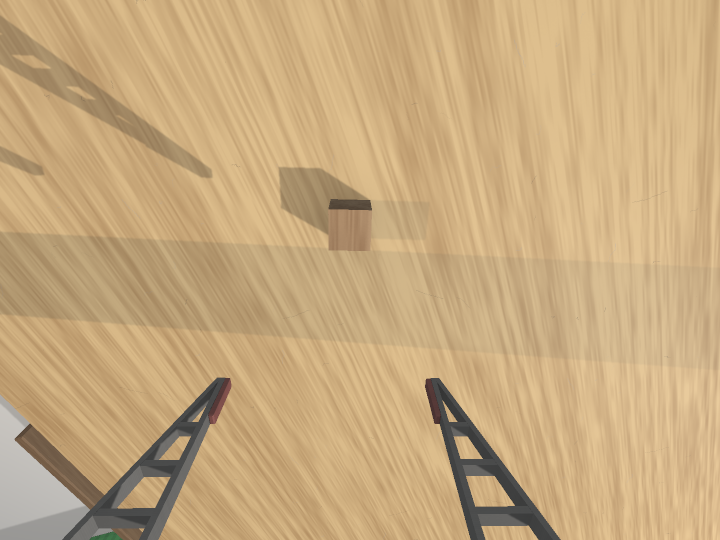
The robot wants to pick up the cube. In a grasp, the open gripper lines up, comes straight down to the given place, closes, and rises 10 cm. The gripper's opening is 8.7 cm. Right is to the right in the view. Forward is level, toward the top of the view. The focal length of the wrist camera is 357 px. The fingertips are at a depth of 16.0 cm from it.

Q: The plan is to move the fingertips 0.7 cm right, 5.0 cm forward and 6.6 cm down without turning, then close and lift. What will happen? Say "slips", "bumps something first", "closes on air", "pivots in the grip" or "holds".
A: closes on air

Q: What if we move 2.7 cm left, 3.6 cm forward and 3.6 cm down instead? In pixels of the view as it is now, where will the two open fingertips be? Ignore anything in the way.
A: [188, 274] and [362, 275]

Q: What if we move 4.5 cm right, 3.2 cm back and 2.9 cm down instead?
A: [336, 388] and [490, 388]

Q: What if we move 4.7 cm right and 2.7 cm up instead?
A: [332, 431] and [559, 430]

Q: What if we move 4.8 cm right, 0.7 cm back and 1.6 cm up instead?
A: [336, 420] and [543, 420]

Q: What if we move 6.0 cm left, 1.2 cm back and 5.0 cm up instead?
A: [7, 517] and [272, 516]

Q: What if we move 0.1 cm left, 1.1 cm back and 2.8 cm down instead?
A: [248, 360] and [411, 361]

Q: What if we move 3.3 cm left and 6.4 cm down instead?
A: [209, 309] and [352, 310]

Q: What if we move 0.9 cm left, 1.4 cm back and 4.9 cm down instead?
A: [245, 342] and [393, 342]
